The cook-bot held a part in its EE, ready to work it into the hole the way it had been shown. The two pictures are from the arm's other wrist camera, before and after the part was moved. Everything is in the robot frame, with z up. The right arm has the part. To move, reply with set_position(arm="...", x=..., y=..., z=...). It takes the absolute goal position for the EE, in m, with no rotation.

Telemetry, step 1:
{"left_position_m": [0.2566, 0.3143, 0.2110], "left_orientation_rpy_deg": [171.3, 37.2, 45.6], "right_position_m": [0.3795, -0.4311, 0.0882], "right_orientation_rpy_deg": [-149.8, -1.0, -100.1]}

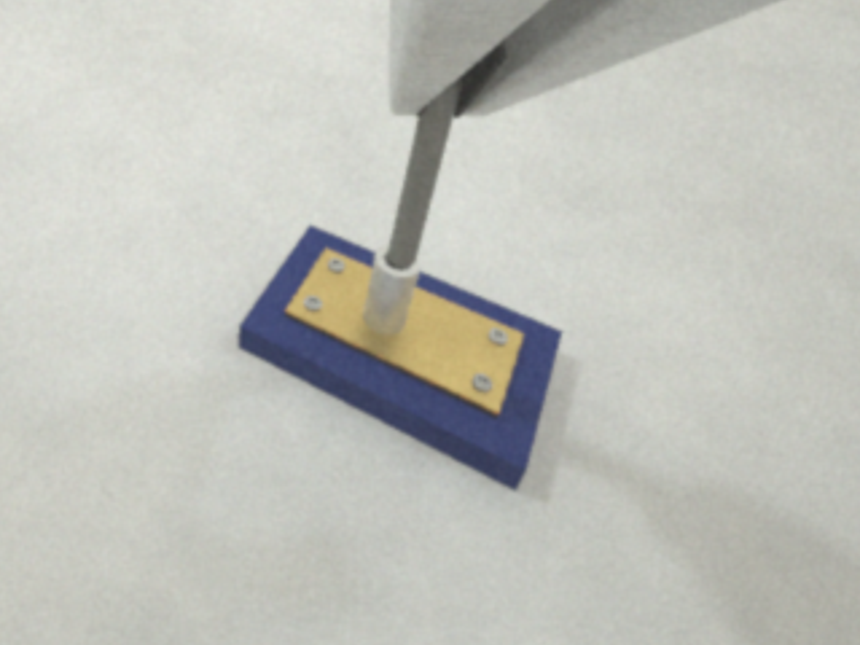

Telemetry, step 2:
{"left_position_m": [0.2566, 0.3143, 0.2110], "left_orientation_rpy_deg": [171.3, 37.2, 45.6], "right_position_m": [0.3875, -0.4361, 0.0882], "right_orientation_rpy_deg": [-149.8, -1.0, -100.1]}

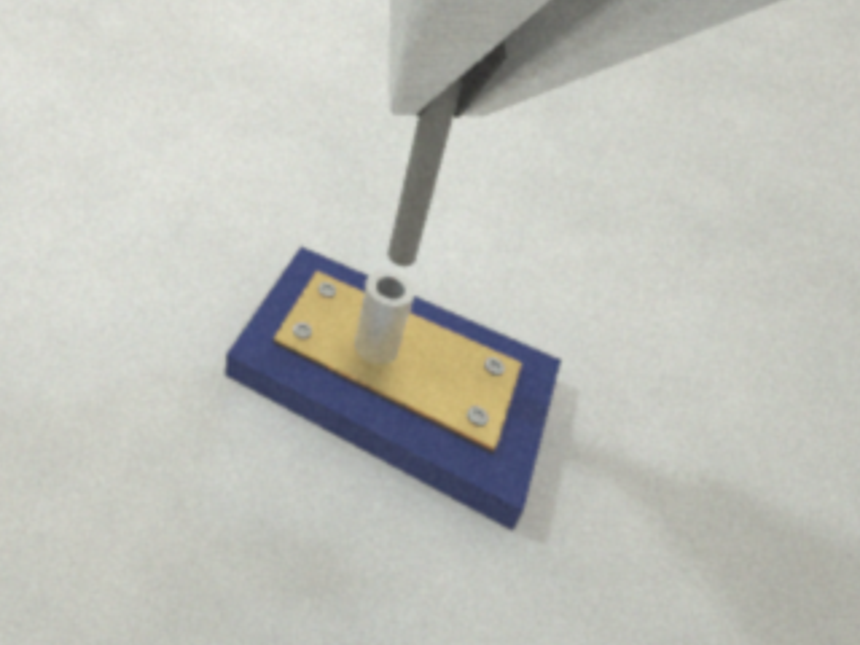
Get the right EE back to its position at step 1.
set_position(arm="right", x=0.3795, y=-0.4311, z=0.0882)
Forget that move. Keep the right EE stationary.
set_position(arm="right", x=0.3875, y=-0.4361, z=0.0882)
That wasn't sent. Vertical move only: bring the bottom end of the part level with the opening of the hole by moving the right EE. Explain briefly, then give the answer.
Now at [0.3875, -0.4361, 0.0882]
Move by [0.0000, 0.0000, -0.0121]
x: 0.3875 + 0.0000 = 0.3875
y: -0.4361 + 0.0000 = -0.4361
z: 0.0882 - 0.0121 = 0.0761
Answer: set_position(arm="right", x=0.3875, y=-0.4361, z=0.0761)
